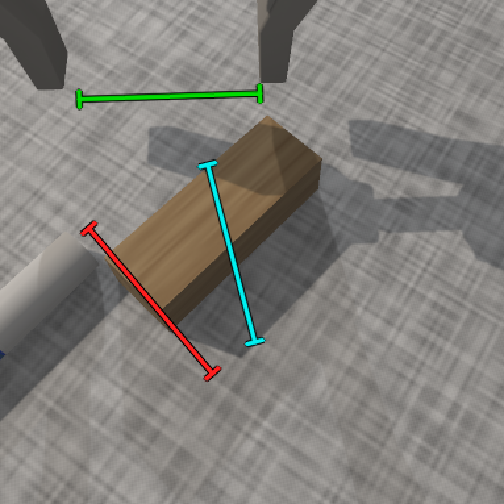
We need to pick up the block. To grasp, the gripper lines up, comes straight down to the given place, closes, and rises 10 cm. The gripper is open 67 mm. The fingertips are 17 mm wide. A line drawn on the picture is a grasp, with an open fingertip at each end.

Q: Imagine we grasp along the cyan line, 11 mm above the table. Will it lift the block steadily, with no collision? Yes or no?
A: Yes
